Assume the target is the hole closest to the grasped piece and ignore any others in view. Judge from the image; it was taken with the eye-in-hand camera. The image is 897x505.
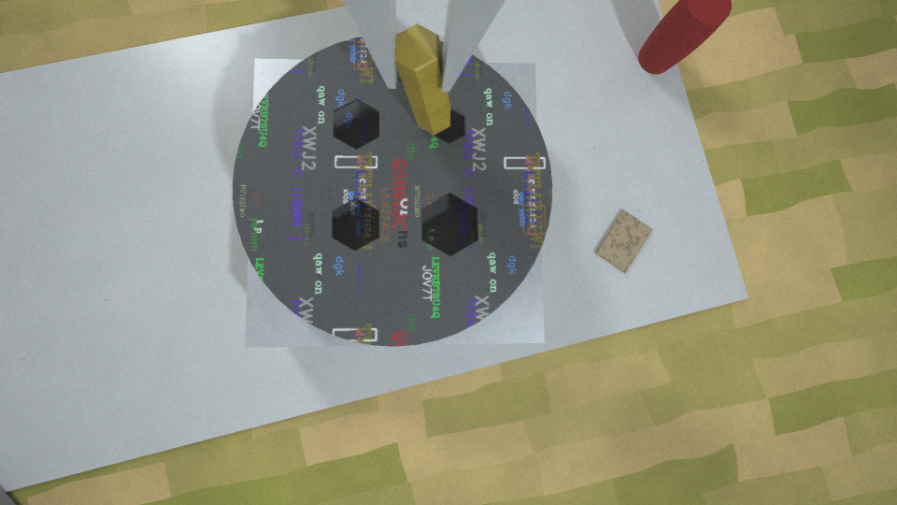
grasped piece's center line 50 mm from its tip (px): [417, 53]
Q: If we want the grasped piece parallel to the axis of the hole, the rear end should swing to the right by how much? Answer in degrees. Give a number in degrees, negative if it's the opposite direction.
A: 8
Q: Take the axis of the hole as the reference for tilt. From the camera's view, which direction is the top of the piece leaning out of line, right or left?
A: Left
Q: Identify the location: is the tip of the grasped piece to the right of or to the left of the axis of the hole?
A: left
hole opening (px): [448, 124]
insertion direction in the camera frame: [-0.06, 0.12, 0.99]
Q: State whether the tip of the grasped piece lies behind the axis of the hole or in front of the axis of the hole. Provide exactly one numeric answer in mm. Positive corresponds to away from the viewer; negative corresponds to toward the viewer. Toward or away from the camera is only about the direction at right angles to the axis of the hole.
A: 1
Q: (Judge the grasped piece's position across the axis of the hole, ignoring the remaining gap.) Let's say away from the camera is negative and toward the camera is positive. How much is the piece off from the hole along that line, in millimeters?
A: -1 mm
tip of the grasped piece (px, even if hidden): [434, 117]
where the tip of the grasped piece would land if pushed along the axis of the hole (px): [434, 118]
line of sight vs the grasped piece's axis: 21°
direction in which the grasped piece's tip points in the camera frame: [0.08, 0.12, 0.99]
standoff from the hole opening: 1 mm
